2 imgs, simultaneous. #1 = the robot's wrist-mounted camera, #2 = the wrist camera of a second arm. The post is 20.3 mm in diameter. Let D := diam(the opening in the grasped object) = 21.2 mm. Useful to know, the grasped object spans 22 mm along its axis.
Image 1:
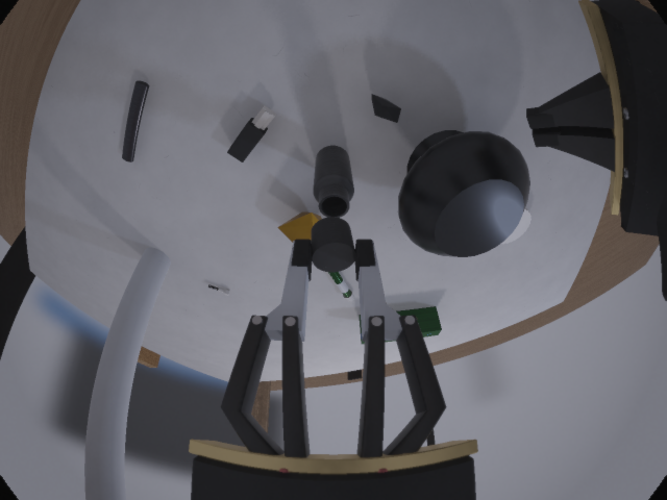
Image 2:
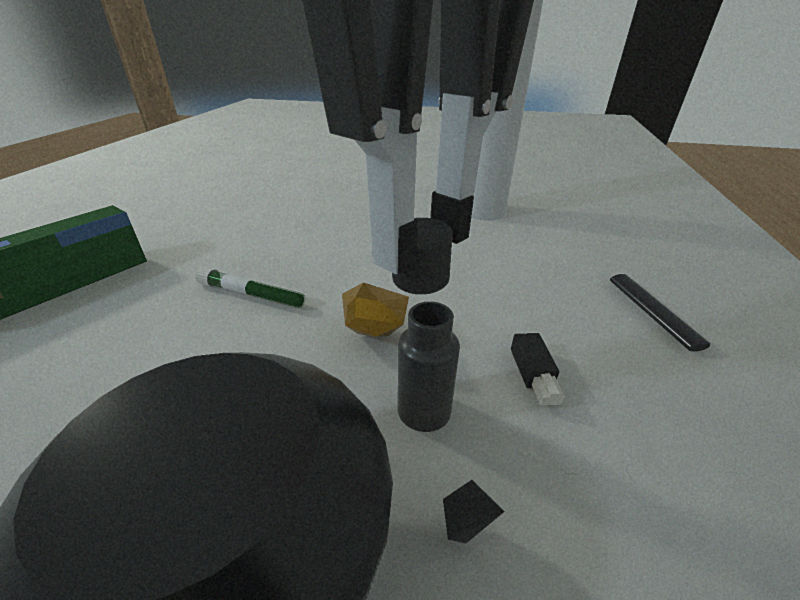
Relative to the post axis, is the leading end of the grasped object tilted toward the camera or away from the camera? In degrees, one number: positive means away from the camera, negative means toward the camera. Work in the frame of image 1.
1

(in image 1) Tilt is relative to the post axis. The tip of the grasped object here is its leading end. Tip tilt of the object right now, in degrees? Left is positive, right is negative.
+4°

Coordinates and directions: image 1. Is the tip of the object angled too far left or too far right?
Too far left

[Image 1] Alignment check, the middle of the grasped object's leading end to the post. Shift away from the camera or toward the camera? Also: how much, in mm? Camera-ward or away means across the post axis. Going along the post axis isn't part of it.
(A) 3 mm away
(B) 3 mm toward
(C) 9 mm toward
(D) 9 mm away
C

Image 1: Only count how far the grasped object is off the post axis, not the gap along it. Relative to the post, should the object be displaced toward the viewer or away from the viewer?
Toward the viewer
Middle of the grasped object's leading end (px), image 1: x=330, y=232
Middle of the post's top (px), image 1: x=334, y=206
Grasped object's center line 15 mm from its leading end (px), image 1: x=333, y=249
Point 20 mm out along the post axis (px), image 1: x=334, y=227
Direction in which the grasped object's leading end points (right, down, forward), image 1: [-0.09, -0.72, 0.68]
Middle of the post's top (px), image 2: x=431, y=314
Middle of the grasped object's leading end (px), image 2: x=420, y=277
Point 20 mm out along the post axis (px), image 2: x=433, y=275
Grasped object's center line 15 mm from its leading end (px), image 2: x=421, y=247
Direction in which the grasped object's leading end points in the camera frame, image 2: [0.04, 0.76, 0.65]
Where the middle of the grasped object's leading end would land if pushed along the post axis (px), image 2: x=419, y=303
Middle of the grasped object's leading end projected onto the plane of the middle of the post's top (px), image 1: x=330, y=217

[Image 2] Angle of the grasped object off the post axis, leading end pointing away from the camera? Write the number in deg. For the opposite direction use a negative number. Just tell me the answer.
4

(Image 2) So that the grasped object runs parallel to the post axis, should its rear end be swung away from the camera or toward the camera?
Away

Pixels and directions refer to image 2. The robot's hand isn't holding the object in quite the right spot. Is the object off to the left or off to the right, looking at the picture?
It's off to the left.

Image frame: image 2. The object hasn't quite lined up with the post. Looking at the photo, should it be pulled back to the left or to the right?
It should be pulled back to the right.
